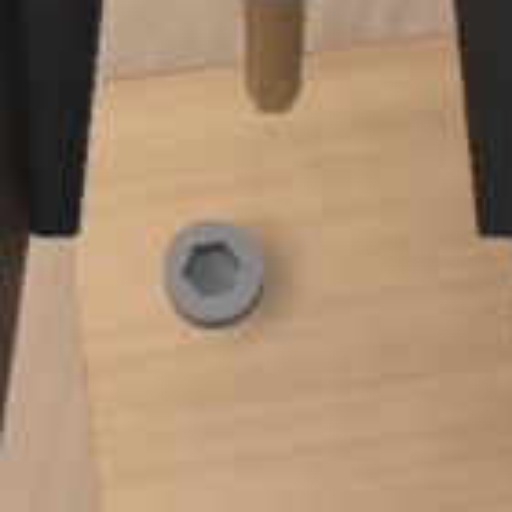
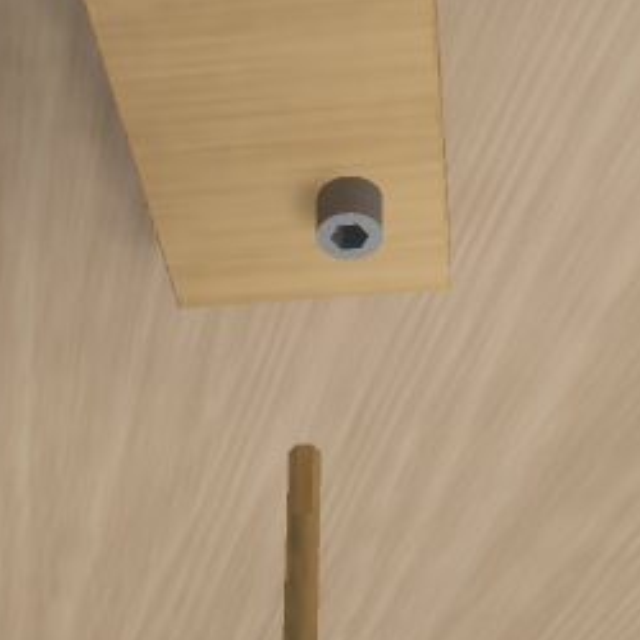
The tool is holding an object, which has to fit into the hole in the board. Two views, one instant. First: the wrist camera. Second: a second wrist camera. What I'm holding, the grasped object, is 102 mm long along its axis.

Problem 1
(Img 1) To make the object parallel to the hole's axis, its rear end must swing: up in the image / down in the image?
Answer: down
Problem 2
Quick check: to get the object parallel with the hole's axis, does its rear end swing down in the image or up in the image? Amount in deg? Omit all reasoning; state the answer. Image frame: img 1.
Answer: down, 3°
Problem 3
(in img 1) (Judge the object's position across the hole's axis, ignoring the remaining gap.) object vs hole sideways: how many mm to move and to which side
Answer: 5.2 mm, left
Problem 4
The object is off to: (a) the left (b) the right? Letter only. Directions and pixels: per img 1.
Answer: b
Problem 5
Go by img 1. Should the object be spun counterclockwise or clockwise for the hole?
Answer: Counterclockwise
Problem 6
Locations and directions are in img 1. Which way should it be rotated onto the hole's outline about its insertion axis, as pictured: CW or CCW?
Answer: CCW
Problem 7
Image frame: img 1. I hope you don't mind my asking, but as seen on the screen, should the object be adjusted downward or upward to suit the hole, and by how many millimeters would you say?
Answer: Downward, 9.4 mm
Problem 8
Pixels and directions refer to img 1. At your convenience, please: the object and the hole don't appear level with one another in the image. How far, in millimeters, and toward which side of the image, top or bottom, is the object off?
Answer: Toward the top, 9.4 mm
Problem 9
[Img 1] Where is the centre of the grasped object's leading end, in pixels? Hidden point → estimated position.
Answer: [273, 91]
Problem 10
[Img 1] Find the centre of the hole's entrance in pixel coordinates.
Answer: [212, 269]
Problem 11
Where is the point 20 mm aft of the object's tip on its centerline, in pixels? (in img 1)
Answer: [274, 12]
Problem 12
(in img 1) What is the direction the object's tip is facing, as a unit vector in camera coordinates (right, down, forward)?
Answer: [-0.01, 0.37, 0.93]
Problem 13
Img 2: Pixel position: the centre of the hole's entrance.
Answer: [349, 237]
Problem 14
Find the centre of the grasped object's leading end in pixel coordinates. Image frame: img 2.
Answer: [304, 450]
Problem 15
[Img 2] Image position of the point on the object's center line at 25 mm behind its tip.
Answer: [300, 630]
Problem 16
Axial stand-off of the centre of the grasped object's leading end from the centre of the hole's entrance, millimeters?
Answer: 25.9 mm
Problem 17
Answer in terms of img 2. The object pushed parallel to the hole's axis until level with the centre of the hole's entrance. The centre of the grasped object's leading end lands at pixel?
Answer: [307, 285]
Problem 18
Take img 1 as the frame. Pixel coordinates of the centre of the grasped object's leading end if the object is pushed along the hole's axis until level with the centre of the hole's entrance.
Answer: [273, 158]
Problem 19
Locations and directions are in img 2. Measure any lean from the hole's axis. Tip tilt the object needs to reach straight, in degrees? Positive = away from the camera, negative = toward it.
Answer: +3°
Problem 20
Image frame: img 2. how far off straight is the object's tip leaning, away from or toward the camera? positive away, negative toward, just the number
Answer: -3°
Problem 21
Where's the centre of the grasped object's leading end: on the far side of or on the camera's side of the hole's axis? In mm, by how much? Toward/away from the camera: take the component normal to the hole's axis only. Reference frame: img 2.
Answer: far side, 9.3 mm
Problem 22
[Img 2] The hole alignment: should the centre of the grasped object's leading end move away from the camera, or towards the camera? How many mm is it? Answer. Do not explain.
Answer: towards, 9.3 mm
